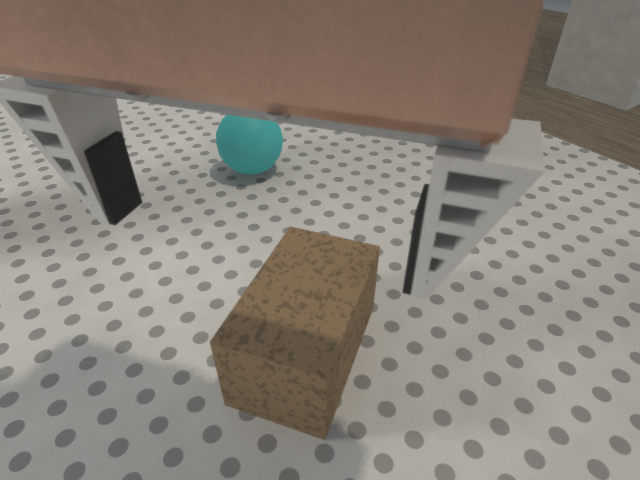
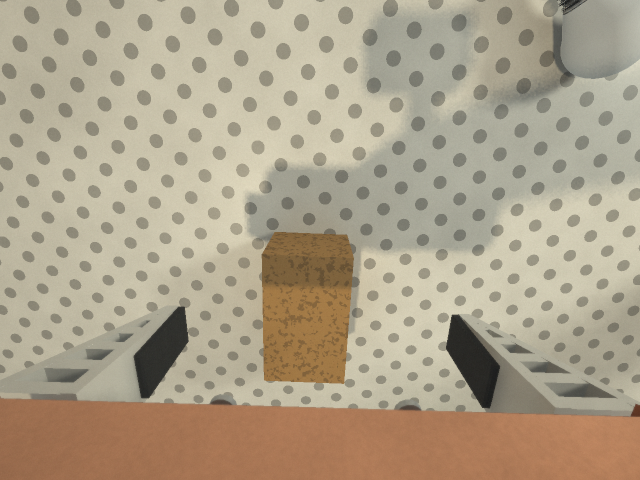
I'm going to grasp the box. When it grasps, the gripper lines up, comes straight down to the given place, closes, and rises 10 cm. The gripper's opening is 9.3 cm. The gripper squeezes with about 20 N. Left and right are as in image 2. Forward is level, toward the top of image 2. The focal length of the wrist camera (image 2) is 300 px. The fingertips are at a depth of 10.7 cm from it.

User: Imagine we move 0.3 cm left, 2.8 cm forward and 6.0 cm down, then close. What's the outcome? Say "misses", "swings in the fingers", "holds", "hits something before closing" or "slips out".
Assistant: misses

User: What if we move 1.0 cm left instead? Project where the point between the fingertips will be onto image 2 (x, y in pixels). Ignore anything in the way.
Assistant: [290, 327]

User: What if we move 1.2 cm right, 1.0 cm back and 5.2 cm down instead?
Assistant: [340, 287]

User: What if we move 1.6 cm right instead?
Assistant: [361, 327]

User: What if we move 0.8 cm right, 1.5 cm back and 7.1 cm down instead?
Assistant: [332, 281]

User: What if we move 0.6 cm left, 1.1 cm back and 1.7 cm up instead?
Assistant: [297, 390]

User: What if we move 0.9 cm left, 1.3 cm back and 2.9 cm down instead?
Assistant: [300, 317]

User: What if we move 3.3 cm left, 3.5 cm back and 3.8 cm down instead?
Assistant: [254, 344]

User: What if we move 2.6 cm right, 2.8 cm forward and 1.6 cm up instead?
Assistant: [408, 273]
